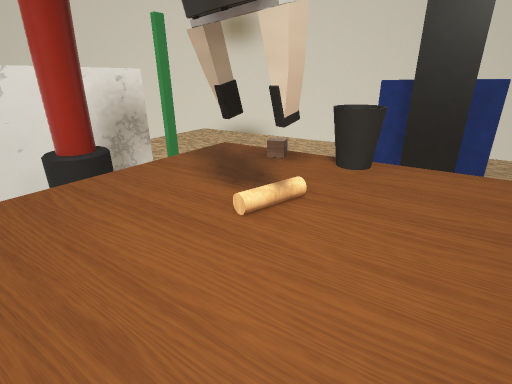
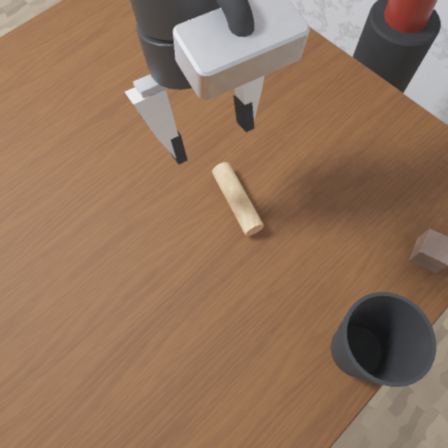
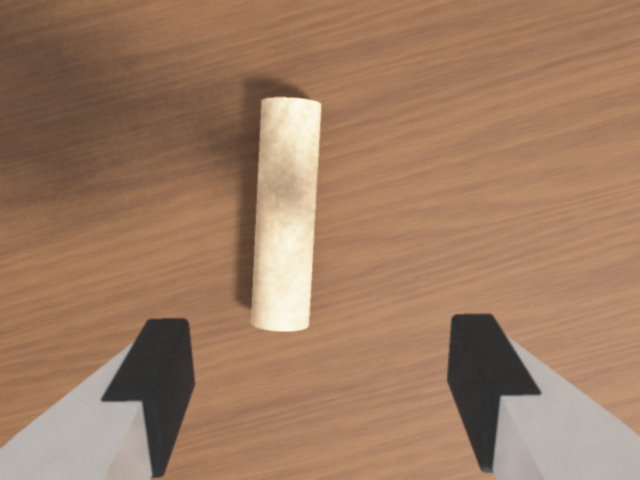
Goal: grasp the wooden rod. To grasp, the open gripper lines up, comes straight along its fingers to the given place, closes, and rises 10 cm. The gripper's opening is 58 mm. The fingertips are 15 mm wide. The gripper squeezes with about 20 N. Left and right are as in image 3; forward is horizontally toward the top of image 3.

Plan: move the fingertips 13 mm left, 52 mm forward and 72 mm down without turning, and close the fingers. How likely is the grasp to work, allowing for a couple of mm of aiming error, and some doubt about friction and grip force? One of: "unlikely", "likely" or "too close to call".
too close to call

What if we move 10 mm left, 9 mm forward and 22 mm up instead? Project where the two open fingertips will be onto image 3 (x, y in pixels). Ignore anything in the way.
(111, 337) and (421, 332)
